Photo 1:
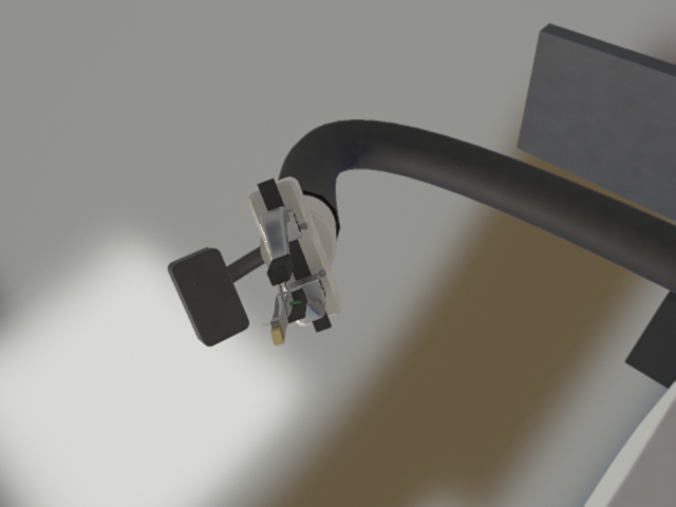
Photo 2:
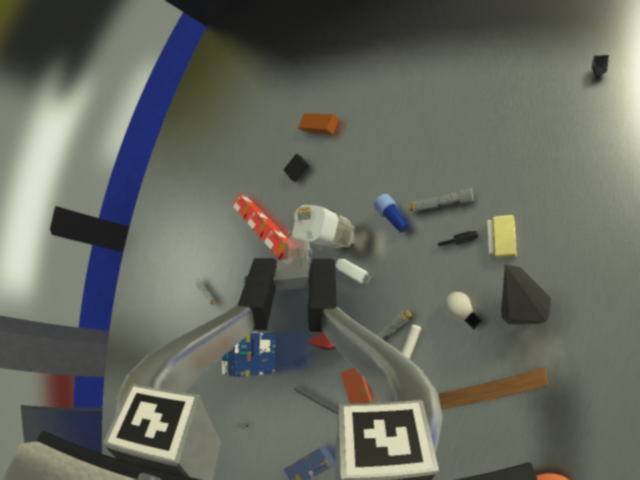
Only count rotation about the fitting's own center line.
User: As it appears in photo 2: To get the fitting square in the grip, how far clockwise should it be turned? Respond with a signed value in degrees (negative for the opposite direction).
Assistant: 9

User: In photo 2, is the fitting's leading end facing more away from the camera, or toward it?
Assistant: Away

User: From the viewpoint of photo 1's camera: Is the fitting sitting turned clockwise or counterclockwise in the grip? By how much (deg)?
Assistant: 9° clockwise

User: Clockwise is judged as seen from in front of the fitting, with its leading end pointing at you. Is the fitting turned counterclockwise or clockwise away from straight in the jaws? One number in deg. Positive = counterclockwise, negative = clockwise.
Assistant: -9
